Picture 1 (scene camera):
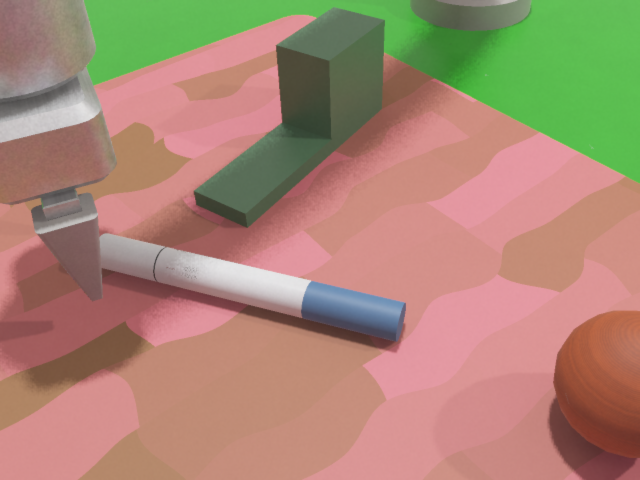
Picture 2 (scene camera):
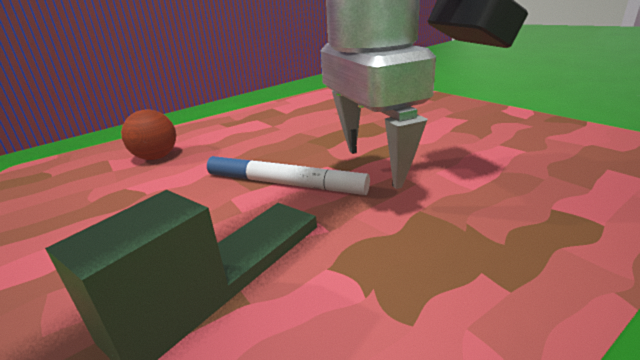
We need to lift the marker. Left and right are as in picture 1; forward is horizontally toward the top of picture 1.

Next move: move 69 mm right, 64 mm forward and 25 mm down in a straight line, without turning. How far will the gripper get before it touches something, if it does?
About 27 mm
